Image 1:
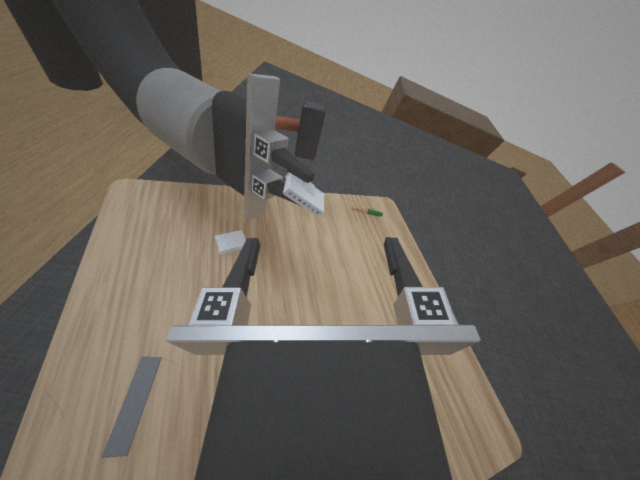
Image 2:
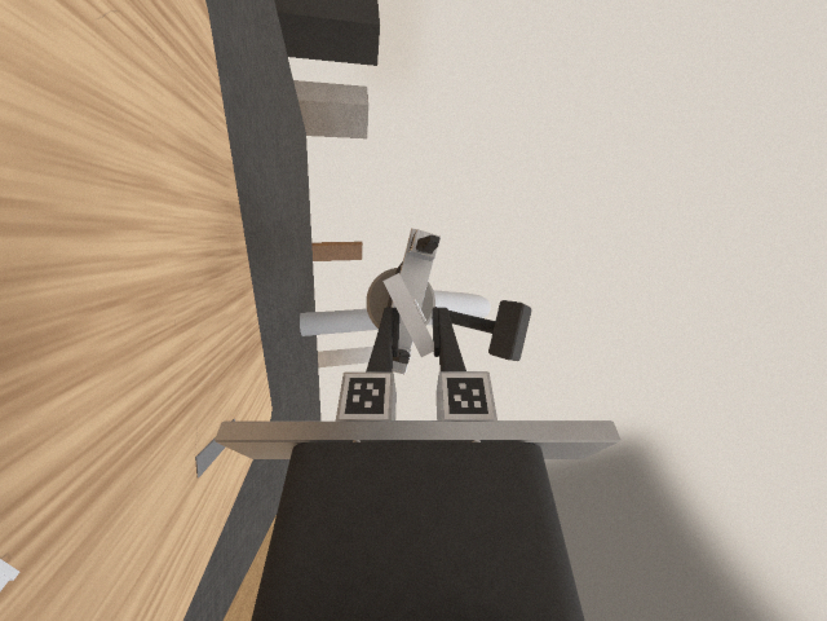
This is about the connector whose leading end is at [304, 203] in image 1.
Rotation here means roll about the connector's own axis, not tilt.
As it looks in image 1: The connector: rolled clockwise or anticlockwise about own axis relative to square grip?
Clockwise
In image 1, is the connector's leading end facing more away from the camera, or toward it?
Toward
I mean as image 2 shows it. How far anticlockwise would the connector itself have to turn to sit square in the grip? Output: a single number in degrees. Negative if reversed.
-26
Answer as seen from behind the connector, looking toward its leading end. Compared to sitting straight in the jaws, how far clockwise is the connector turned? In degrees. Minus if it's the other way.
-26
